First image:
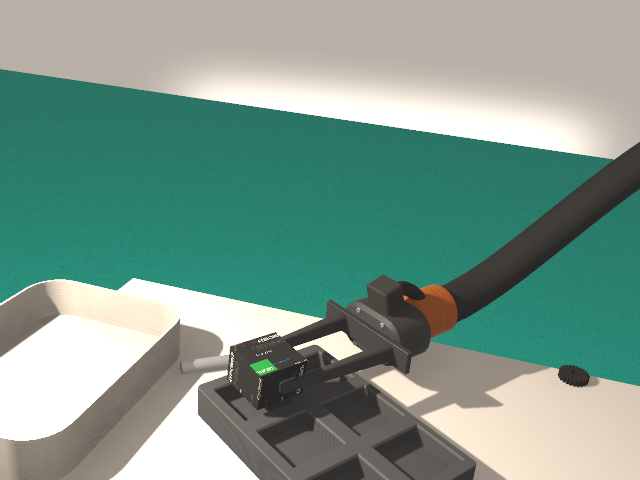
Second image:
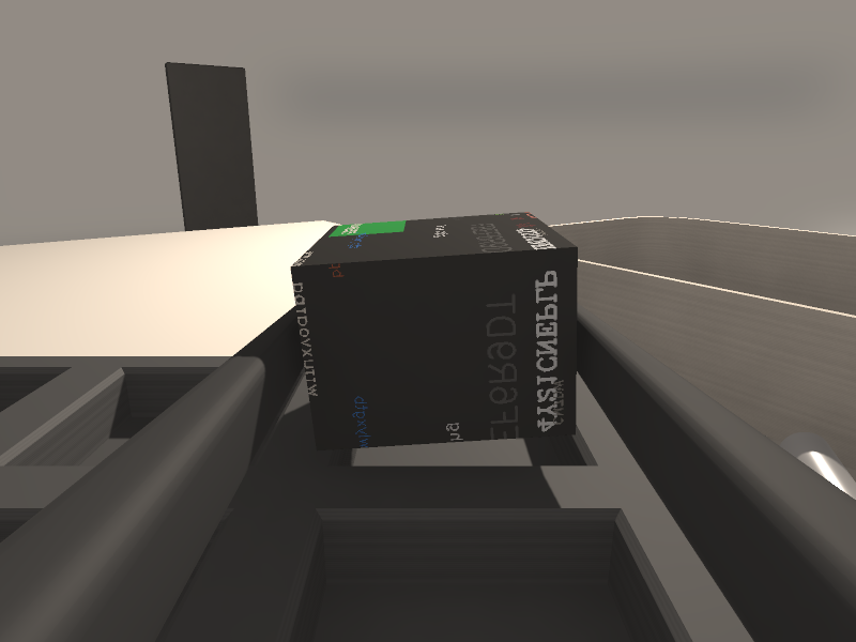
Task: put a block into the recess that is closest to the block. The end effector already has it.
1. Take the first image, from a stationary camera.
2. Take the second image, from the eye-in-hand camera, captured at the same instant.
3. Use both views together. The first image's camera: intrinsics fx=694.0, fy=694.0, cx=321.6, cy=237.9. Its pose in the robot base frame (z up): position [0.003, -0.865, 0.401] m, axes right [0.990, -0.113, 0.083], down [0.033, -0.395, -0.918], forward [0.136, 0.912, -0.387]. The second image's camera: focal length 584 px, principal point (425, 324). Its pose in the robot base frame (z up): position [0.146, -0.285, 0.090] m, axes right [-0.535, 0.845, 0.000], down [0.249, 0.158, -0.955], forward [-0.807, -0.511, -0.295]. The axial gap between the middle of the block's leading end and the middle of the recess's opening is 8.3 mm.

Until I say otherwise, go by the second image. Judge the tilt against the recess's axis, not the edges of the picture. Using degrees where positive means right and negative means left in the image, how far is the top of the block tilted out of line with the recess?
-4°
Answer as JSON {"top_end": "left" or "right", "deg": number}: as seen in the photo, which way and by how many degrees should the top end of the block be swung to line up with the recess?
{"top_end": "right", "deg": 4}
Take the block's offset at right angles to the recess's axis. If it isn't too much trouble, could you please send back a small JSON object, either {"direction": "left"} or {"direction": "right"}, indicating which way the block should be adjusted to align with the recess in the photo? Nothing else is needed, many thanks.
{"direction": "right"}
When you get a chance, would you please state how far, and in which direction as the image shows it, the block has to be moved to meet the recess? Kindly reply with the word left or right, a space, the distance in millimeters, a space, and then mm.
right 3 mm
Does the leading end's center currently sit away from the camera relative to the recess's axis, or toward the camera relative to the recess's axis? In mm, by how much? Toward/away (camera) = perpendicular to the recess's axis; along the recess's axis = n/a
8 mm toward
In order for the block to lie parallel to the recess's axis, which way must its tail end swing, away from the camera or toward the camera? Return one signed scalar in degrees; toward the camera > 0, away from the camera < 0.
-1
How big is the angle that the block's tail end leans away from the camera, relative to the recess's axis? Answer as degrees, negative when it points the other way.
-1
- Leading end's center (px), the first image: (264, 385)
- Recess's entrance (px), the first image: (254, 394)
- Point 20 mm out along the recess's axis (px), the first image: (255, 375)
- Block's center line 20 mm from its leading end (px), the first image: (266, 367)
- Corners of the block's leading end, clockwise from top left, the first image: (226, 379), (271, 363), (302, 392), (257, 410)
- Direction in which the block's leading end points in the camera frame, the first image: [-0.14, 0.89, 0.43]
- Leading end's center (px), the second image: (442, 389)
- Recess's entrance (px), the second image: (456, 407)
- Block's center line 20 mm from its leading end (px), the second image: (436, 304)
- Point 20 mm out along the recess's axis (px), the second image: (457, 329)
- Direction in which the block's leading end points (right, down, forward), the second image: [0.07, 0.95, 0.30]
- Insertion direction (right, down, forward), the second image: [0.00, 0.96, 0.30]
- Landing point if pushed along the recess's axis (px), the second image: (441, 422)
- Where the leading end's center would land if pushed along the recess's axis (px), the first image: (264, 393)
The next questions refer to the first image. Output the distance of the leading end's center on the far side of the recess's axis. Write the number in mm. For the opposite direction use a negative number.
2
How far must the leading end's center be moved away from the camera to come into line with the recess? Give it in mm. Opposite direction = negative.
-2
